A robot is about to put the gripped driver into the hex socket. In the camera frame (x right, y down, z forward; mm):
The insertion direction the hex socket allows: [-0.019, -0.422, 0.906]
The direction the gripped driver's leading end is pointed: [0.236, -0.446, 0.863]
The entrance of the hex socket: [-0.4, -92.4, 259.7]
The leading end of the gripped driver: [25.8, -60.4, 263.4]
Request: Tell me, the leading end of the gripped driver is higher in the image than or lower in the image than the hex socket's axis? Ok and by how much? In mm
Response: 30 mm lower
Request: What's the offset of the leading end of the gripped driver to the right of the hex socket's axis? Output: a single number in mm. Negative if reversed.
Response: 26
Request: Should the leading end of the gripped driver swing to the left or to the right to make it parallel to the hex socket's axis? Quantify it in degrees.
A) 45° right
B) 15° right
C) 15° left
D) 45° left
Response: C
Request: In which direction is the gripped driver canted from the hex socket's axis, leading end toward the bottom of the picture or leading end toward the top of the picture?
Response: up
